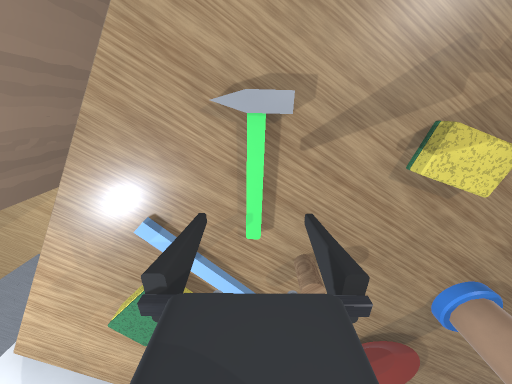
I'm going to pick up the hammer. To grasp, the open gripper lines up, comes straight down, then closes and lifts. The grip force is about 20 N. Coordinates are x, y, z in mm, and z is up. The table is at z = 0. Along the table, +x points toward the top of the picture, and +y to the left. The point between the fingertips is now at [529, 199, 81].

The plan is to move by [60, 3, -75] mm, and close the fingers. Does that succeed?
Yes

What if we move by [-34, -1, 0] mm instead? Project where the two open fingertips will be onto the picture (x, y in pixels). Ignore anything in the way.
[211, 250] and [302, 250]

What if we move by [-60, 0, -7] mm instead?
[213, 266] and [297, 267]

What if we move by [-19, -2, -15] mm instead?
[213, 227] and [301, 227]
